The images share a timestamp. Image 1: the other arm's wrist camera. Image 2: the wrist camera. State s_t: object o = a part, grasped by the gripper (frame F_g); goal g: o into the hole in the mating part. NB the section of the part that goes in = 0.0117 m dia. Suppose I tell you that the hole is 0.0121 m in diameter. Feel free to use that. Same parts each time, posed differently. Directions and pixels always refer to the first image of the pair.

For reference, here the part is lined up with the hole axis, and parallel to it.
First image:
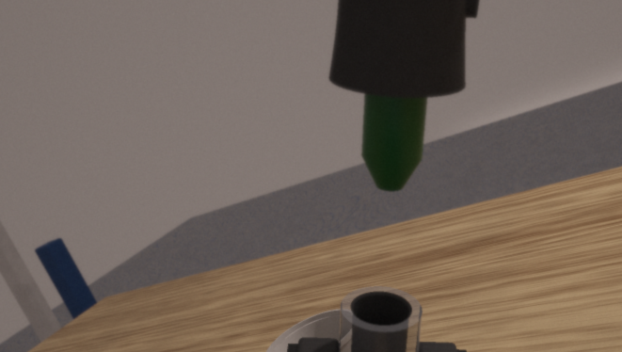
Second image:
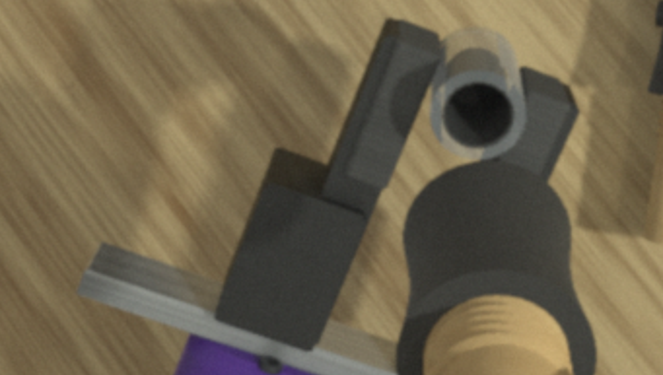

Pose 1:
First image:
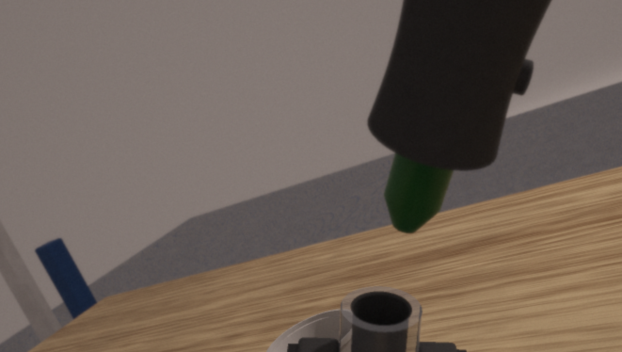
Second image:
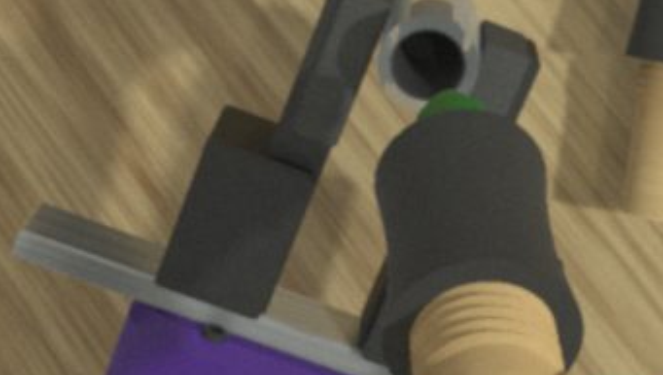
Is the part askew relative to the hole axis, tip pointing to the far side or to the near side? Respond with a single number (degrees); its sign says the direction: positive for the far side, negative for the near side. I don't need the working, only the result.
8
